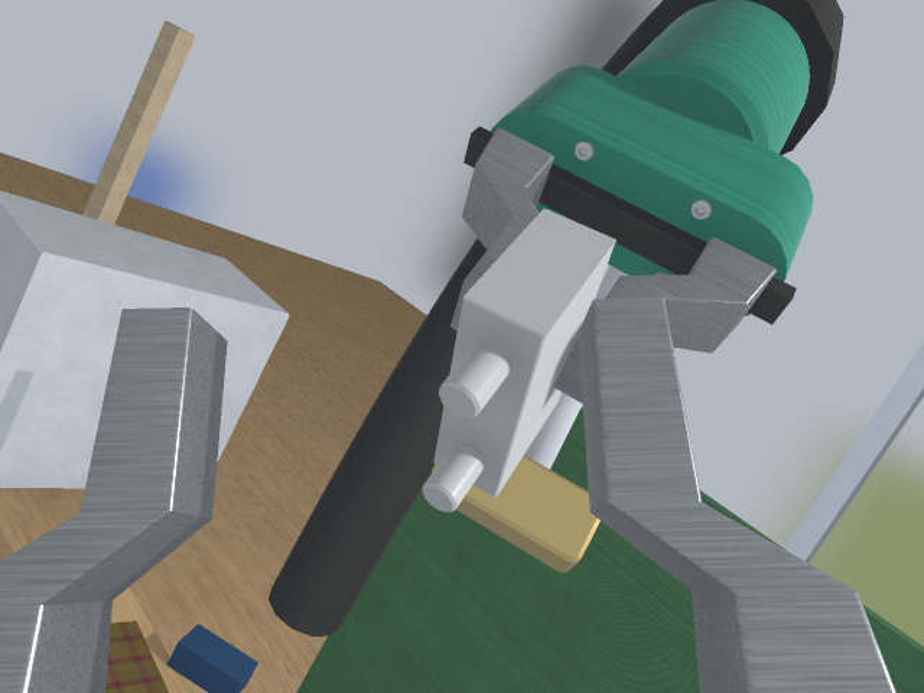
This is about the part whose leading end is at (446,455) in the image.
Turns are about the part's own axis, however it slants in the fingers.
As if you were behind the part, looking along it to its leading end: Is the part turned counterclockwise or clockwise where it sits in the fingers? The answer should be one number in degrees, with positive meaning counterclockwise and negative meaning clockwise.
-5
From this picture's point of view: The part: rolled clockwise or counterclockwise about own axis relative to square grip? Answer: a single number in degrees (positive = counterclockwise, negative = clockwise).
5
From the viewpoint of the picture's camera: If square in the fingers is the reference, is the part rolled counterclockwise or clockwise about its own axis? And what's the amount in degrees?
Counterclockwise, 5°
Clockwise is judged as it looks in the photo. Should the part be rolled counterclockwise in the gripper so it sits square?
No
